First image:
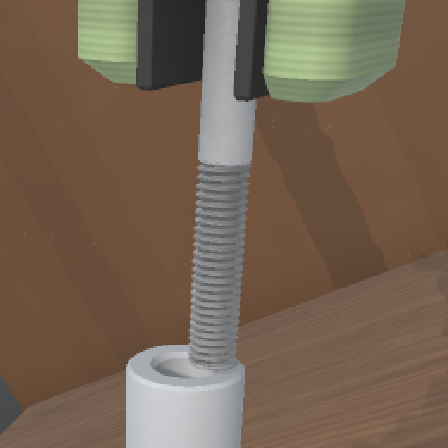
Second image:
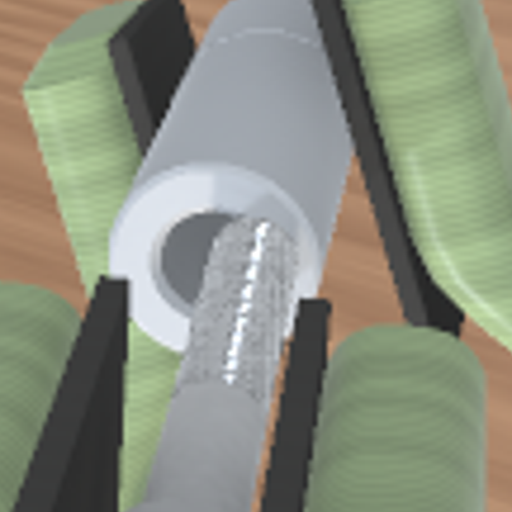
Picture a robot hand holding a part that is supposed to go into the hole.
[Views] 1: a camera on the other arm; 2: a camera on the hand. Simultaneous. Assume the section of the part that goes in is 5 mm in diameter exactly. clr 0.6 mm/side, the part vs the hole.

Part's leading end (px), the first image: (211, 361)
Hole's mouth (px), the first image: (185, 364)
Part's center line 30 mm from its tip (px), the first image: (232, 41)
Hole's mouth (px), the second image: (212, 265)
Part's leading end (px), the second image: (255, 255)
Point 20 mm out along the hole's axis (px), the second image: (154, 425)
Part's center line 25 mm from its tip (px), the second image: (204, 475)
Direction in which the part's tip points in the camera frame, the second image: [0.15, -0.36, 0.92]
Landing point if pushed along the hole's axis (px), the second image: (256, 252)
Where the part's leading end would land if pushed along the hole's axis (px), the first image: (211, 365)
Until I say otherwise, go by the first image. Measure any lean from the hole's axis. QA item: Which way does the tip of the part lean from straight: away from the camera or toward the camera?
The tip leans 2° away from the camera.
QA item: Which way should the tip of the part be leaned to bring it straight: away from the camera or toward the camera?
The tip should be leaned 2° toward the camera.
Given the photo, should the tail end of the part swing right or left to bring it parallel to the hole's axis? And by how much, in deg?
Left, 1°
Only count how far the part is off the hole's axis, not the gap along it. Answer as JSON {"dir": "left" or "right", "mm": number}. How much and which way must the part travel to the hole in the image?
{"dir": "left", "mm": 3}
